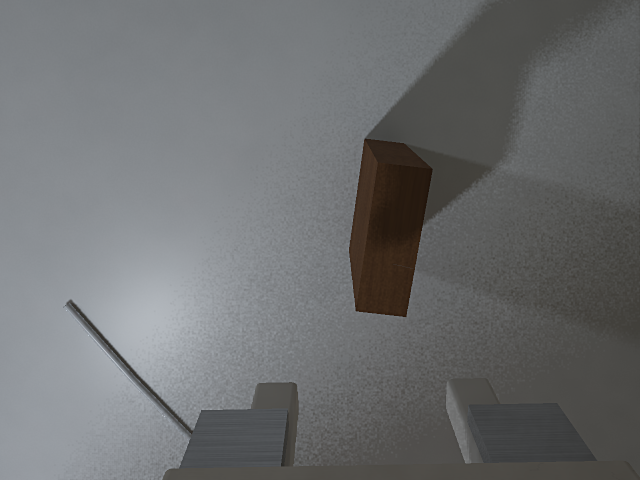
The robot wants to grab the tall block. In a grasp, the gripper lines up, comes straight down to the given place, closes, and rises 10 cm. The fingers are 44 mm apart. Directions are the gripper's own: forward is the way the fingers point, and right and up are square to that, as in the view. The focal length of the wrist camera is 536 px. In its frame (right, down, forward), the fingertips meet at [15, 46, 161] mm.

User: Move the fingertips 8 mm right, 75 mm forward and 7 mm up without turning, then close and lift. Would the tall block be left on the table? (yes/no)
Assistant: no

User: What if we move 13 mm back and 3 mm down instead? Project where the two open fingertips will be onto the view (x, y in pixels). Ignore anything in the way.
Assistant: [296, 431] and [454, 428]

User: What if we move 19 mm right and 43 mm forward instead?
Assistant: [356, 329] and [473, 326]
